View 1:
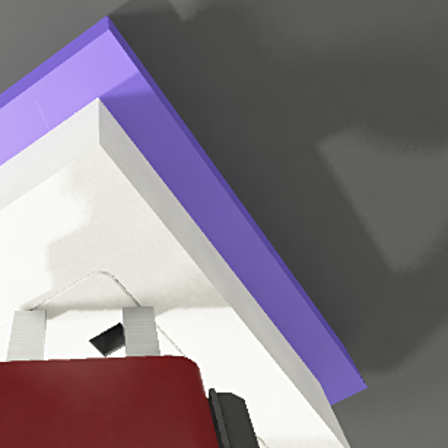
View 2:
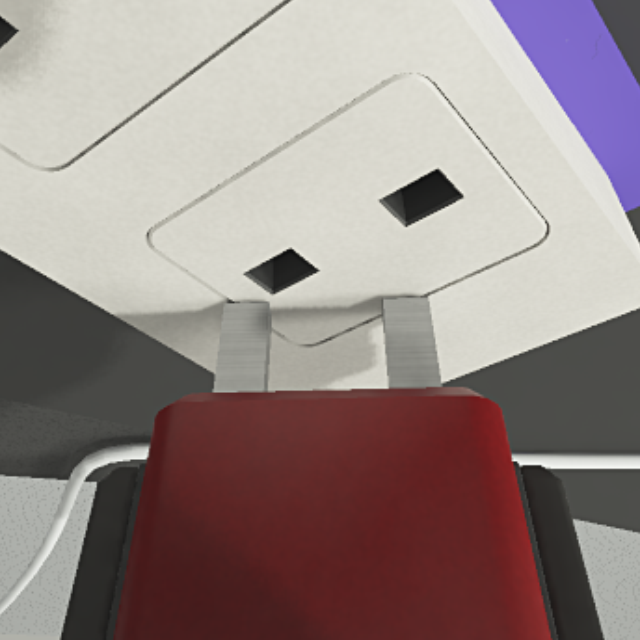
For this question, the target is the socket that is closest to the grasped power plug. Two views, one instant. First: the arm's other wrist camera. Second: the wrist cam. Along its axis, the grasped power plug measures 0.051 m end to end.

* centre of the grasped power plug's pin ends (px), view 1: (84, 314)
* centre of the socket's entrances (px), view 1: (71, 363)
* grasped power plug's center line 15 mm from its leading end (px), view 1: (84, 373)
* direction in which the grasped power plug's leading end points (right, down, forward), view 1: [-0.05, -0.44, 0.90]
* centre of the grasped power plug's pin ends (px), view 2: (326, 306)
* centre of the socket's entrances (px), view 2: (347, 237)
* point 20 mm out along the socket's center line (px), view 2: (355, 379)
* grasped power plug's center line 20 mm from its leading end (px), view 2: (328, 441)
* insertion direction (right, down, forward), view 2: [-0.01, -0.70, 0.71]
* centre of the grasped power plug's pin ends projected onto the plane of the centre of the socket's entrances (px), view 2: (326, 304)
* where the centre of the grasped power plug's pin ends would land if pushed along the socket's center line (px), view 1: (84, 313)
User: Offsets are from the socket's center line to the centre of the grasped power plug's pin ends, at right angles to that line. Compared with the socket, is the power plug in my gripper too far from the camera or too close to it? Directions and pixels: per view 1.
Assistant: It's too close to the camera.
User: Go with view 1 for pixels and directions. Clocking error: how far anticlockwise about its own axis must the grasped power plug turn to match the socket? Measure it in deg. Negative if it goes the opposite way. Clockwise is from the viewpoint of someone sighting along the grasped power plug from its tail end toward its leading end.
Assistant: +36
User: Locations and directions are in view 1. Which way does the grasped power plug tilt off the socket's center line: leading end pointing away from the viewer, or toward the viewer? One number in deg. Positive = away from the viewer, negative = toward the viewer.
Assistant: -1
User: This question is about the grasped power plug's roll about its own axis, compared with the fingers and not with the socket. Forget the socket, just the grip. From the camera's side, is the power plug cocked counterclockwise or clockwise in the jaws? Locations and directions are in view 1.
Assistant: counterclockwise
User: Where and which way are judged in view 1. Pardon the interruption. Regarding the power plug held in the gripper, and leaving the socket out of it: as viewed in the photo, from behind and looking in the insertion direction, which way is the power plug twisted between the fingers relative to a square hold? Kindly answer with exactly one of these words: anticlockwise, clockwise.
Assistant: anticlockwise
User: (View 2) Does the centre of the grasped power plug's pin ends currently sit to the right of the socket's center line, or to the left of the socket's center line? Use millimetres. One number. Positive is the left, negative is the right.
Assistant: +3
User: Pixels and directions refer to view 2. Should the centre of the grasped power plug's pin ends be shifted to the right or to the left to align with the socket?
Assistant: right
